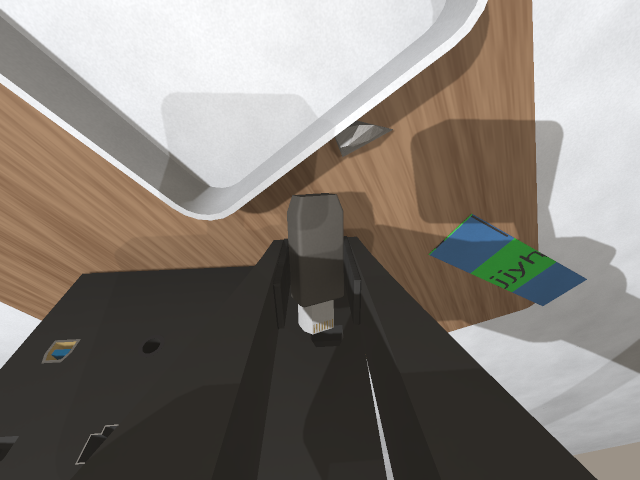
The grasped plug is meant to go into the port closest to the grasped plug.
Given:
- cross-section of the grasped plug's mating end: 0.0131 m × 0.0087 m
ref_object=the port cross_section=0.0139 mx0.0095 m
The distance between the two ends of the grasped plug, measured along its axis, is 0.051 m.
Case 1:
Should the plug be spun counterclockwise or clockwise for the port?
Clockwise

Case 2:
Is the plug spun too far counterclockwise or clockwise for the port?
Counterclockwise

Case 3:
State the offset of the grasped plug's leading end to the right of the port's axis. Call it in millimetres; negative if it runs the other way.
-3.4

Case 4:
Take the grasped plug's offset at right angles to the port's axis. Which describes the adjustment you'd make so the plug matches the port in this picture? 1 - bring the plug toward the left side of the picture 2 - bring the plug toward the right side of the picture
2

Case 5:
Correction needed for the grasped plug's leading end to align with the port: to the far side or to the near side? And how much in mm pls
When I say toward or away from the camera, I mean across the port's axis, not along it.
1.6 mm to the far side

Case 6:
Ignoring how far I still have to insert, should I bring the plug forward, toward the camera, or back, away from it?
I should bring it back.

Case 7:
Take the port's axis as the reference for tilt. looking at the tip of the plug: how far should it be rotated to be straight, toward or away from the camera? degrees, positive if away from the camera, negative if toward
+26°

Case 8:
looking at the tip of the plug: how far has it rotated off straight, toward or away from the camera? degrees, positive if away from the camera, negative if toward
-26°
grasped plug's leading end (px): [318, 325]
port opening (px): [327, 335]
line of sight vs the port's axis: 30 deg
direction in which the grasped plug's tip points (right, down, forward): [0.02, 0.97, 0.22]
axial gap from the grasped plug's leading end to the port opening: 10.2 mm
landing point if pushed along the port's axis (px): [319, 339]
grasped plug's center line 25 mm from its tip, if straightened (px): [316, 283]
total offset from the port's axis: 3.8 mm
